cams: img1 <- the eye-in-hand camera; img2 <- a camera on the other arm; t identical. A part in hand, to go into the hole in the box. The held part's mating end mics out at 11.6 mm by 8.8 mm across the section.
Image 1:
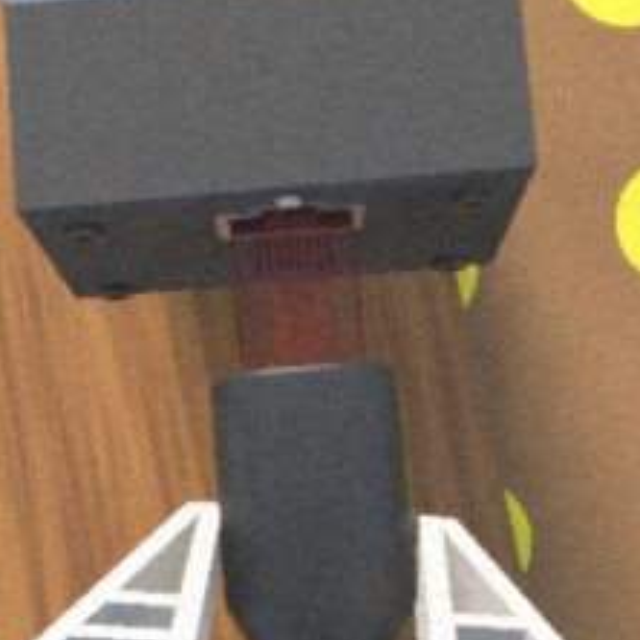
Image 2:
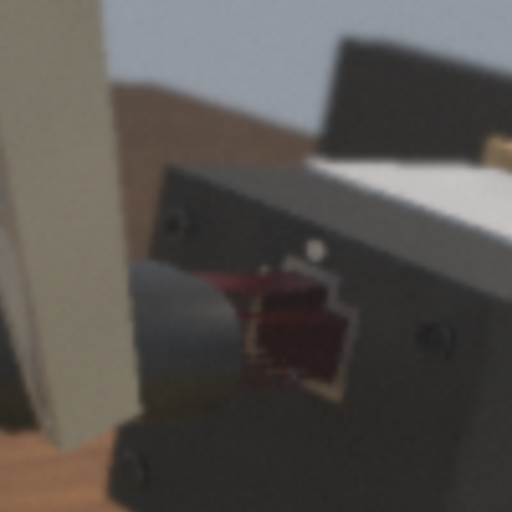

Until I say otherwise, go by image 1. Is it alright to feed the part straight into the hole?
Yes. It's lined up and straight, so guide it straight in.
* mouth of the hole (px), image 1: (290, 222)
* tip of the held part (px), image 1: (291, 223)
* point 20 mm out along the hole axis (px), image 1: (307, 425)
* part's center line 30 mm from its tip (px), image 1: (316, 530)
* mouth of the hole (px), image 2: (299, 333)
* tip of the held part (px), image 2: (299, 333)
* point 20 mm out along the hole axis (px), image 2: (140, 340)
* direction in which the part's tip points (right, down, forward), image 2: [0.79, 0.01, 0.61]
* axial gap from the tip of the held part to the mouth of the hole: 0 mm
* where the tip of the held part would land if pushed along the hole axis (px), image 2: (300, 333)
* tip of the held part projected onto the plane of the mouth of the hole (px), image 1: (291, 222)
